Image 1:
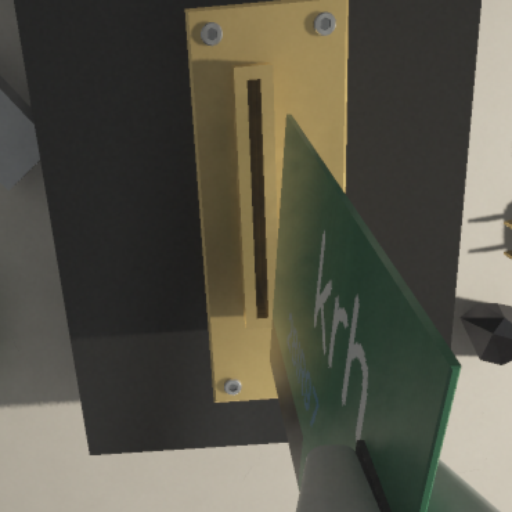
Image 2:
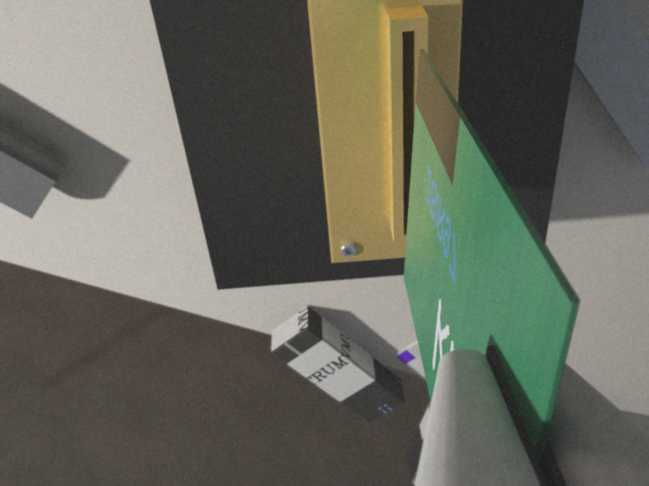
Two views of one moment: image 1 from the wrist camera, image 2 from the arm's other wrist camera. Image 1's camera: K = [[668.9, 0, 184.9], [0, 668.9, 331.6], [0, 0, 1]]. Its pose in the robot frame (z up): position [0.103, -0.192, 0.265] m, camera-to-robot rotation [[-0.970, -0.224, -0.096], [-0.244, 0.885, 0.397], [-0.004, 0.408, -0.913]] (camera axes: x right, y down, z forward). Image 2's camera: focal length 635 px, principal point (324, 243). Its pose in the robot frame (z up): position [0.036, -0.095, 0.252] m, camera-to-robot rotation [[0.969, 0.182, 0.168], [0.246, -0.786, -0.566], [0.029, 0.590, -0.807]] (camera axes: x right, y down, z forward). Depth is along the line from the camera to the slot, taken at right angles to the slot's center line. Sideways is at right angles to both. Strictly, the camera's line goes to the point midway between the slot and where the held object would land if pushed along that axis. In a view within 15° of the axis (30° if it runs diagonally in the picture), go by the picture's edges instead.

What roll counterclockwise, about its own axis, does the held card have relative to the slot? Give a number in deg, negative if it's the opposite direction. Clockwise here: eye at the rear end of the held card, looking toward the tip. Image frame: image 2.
-4
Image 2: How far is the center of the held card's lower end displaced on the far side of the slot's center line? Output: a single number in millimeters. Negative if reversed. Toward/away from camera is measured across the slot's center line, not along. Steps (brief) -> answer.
Image 2: tip at (412, 174), slot at (409, 143)
Image 1: tip at (279, 248), slot at (258, 207)
Let g be the gap along the axis, d the offset away from image 2's camera, and s the offset to the right in image 2
s ≈ -1.1 mm
In image 2 it looks 6.6 mm out along the axis: 0.48 g + 0.88 d + 0.01 s = 6.6
In image 1 it looks 9.3 mm out along the axis: 0.25 g - 0.96 d - 0.09 s = 9.3
Solving: g = 21.2 mm, d = -4.1 mm
Answer: -4.1
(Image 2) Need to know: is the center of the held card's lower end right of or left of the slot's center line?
Left
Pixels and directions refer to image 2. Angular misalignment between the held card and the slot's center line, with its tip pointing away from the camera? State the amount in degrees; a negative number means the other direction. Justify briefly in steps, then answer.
If it were straight, the held card would be seen about 31° from end-on
It's seen about 25° from end-on
Its rear end leans 31 - 25 = 6° towards the camera, so its tip points away from the camera
Answer: 6
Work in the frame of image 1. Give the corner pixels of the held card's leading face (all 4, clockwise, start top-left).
(285, 121), (290, 121), (273, 354), (269, 354)
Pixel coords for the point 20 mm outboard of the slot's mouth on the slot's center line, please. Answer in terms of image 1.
(267, 230)
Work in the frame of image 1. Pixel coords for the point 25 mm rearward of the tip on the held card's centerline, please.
(298, 305)
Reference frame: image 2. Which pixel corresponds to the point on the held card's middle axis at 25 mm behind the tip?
(430, 229)
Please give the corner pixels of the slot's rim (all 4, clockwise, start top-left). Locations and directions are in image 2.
(402, 31), (415, 30), (414, 234), (403, 235)
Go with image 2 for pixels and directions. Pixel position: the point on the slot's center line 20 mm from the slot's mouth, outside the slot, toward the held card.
(421, 184)
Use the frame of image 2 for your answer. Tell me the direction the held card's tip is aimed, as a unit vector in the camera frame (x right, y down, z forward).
[-0.01, -0.50, 0.86]
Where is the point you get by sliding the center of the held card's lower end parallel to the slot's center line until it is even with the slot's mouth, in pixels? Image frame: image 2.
(400, 131)
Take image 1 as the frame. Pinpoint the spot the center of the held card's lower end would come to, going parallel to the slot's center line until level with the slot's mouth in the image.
(268, 222)
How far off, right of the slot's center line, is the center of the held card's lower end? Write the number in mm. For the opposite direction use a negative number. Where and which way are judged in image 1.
0.7
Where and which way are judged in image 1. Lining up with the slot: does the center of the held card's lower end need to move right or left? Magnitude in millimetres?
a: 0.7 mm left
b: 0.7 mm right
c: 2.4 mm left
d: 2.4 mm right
a
